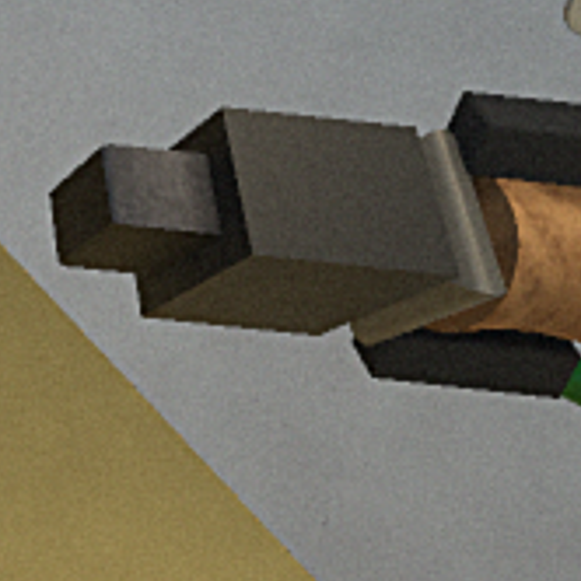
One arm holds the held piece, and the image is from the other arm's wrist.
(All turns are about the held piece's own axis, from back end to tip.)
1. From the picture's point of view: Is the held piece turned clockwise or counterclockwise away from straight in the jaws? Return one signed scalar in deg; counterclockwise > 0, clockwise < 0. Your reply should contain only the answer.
-29

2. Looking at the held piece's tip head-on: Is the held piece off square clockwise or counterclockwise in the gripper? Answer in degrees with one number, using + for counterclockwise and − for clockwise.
-29

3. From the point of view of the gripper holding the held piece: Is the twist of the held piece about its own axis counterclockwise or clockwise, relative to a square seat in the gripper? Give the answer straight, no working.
Counterclockwise
